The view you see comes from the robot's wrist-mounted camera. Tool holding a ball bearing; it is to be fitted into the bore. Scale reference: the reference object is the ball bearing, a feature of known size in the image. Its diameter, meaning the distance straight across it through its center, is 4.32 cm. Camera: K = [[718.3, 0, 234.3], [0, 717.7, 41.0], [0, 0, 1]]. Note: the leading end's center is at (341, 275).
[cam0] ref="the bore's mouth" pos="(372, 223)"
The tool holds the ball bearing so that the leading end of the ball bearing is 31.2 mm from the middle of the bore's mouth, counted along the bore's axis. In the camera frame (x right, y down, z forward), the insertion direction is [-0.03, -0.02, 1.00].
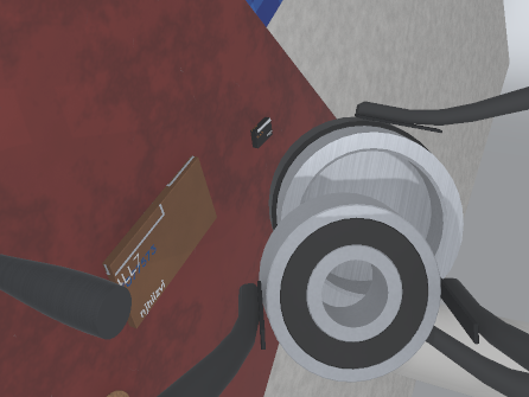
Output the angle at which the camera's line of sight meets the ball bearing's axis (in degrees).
23°

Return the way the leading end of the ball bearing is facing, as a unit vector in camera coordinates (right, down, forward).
[-0.10, -0.01, 1.00]

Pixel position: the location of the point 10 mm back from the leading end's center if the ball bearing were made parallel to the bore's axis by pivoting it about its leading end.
(349, 289)

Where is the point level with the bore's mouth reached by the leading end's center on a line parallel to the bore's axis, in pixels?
(322, 239)

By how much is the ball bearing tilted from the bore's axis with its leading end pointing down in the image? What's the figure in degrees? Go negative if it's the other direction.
0

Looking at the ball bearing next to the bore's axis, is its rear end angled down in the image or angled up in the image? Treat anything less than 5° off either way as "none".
none

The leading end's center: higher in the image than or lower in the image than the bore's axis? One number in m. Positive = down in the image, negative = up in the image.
0.005

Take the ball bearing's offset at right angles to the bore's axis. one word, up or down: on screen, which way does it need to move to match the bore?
up

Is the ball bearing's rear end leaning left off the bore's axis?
No

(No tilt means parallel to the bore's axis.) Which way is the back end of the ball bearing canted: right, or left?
It's canted right.
